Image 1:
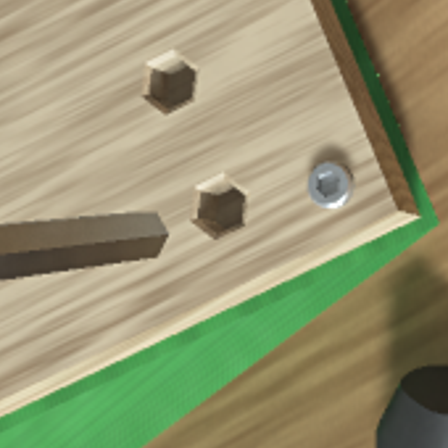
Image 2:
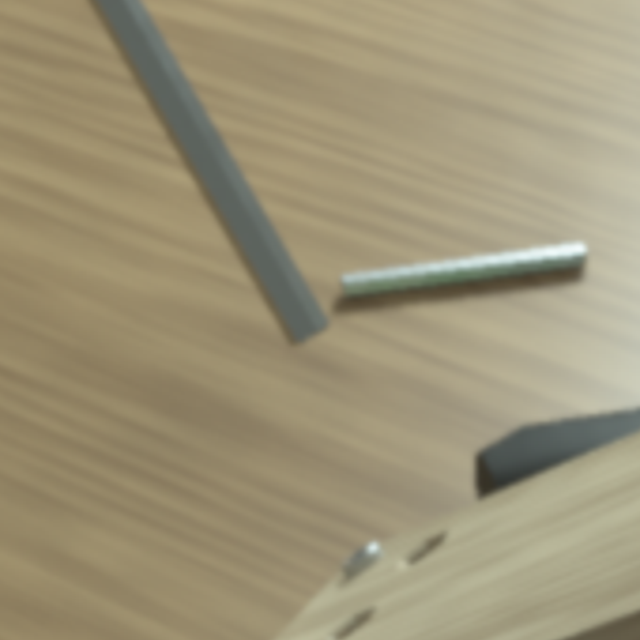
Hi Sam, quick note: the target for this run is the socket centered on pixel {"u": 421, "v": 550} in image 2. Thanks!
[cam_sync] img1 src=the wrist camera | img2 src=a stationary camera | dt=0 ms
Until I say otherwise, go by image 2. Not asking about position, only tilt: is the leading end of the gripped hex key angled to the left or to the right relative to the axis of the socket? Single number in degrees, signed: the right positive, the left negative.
-5
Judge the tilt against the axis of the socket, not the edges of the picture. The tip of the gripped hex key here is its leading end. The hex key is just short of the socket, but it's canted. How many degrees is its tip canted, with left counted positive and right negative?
+5°
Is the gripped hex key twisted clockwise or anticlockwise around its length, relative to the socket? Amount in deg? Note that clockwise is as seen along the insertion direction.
clockwise, 23 deg
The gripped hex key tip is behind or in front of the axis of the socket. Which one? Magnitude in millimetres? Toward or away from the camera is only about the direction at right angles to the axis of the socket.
behind, 4.1 mm
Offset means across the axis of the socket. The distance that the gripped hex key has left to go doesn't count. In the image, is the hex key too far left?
No
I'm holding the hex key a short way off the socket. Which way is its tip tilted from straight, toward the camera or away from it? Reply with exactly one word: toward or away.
toward
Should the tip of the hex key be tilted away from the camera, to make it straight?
Yes
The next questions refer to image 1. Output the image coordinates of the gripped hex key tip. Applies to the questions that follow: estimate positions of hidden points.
(145, 234)
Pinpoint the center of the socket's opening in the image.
(219, 206)
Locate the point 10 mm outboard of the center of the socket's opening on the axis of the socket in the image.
(183, 198)
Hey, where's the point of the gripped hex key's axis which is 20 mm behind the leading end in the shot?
(63, 244)
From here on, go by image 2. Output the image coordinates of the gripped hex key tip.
(311, 337)
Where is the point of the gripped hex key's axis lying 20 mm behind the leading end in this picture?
(218, 177)
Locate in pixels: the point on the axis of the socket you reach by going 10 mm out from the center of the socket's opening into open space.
(369, 476)
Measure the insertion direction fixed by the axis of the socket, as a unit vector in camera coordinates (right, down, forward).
[0.58, 0.80, 0.17]
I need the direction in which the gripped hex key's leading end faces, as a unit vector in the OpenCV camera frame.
[0.51, 0.86, 0.09]
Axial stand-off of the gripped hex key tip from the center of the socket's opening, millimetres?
25.5 mm
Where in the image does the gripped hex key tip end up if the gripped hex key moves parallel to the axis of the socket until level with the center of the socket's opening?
(444, 525)
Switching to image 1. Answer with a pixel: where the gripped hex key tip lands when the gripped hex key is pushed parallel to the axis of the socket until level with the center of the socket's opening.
(241, 250)
